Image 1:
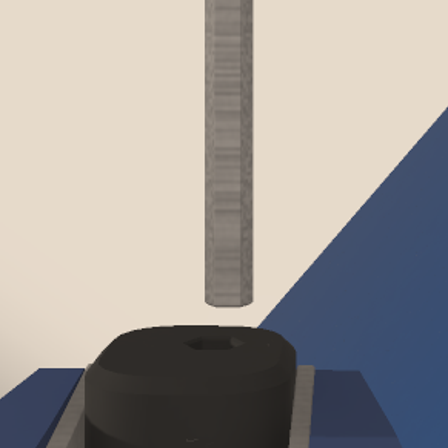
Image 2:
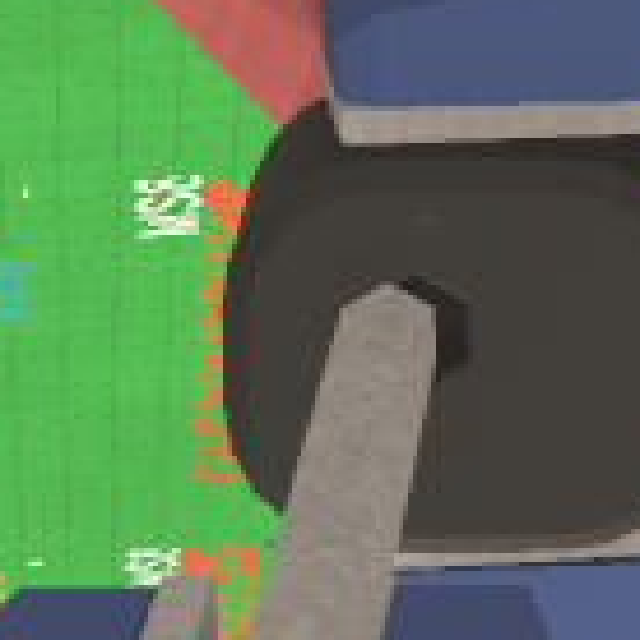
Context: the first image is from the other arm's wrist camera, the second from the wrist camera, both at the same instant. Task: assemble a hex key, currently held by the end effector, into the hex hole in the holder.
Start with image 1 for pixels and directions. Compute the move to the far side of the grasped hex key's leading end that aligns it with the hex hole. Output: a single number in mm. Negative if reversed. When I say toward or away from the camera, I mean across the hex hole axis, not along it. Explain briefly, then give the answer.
Image 1: tip at (228, 304), hex hole at (214, 343)
Image 2: tip at (389, 331), hex hole at (414, 333)
Let g be the gap along the axis, d the offset away from image 1's camera, and s the offset to the right in image 1
s ≈ 1.6 mm
In image 1 it looks 4.1 mm out along the axis: 0.97 g + 0.24 d = 4.1
In image 2 it looks -1.2 mm across the axis (right is positive): -0.97 d - 0.22 s = -1.2
Solving: g = 4.0 mm, d = 0.9 mm
Answer: -0.9

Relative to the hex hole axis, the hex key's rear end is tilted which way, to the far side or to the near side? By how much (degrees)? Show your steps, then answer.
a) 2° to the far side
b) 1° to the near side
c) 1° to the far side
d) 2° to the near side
If it were straight, the hex key would be seen about 78° from end-on
It's seen about 80° from end-on
Its rear end leans 80 - 78 = 2° to the far side, so its tip points to the near side
Answer: a

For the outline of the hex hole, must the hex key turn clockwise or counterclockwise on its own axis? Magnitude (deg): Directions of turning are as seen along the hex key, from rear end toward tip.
clockwise, 1°

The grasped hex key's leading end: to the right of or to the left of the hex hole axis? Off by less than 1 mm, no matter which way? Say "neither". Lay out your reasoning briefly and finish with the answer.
Tip at (228, 304), hex hole at (214, 343)
Gap along the axis ≈ 4.0 mm
Pushed straight in, it lands at (228, 340)
Its miss has a component of 14.9 px right
Scale that way ≈ 9.33 px/mm
Offset = 14.9 / 9.33 = 1.6 mm
Answer: right
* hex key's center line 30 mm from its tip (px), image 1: (229, 26)
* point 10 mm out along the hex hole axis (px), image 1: (213, 251)
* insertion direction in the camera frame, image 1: [-0.01, 1.00, 0.09]
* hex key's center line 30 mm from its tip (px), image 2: (331, 573)
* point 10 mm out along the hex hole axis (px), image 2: (405, 402)
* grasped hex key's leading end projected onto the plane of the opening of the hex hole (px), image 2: (393, 304)
